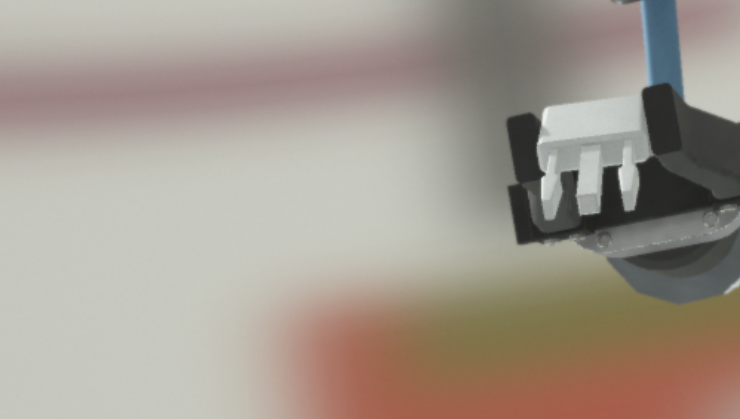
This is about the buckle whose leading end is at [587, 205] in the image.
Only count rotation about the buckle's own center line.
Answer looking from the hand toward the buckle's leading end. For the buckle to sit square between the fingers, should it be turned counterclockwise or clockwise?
Clockwise
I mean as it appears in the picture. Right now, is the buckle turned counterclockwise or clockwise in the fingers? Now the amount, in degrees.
5° clockwise
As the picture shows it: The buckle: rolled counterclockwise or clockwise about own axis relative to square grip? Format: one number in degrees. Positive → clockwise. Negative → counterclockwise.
+5
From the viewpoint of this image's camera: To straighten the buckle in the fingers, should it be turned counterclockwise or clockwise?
Counterclockwise
